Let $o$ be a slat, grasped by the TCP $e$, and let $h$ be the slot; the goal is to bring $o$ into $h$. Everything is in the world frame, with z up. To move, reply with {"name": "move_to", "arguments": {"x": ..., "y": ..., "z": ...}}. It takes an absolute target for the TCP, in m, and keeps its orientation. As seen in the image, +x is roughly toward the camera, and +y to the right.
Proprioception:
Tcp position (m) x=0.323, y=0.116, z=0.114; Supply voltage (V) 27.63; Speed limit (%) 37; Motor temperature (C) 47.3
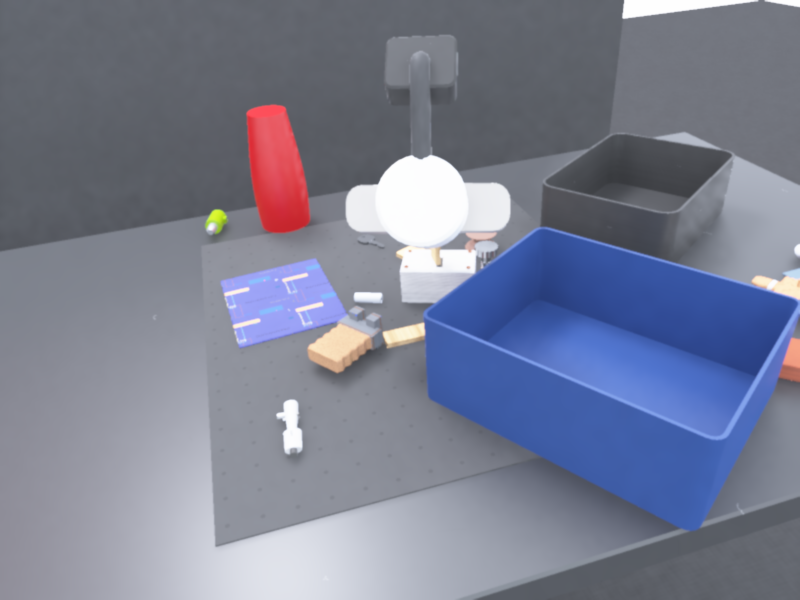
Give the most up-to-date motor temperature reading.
47.3 C

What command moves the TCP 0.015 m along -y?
{"name": "move_to", "arguments": {"x": 0.323, "y": 0.101, "z": 0.114}}
